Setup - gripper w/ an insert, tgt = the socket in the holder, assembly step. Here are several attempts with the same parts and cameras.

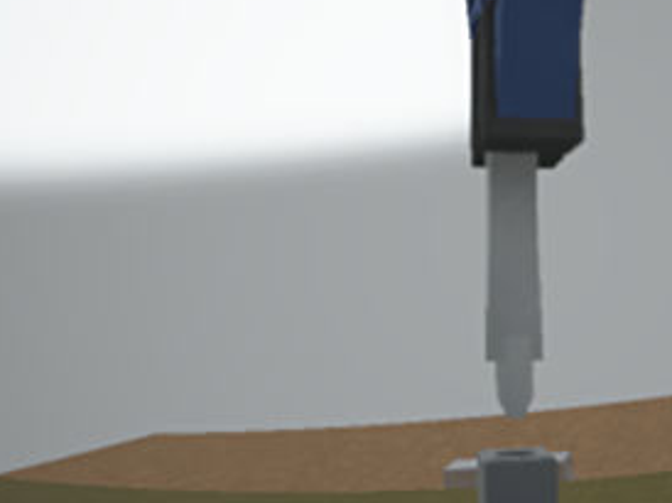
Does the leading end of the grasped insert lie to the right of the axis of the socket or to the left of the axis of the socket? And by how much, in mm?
Right, 0.1 mm
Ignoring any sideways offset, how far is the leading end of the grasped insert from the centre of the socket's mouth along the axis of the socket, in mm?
4.5 mm

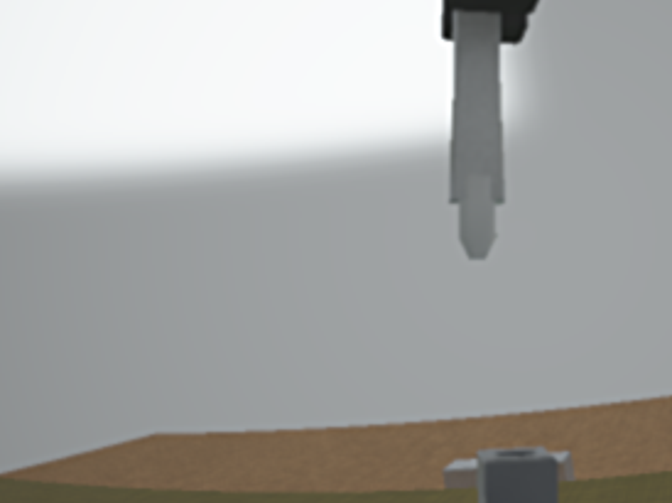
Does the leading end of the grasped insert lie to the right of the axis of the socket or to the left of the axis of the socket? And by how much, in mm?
Left, 4.2 mm
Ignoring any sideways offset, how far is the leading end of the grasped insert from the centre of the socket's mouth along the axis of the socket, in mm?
24.1 mm
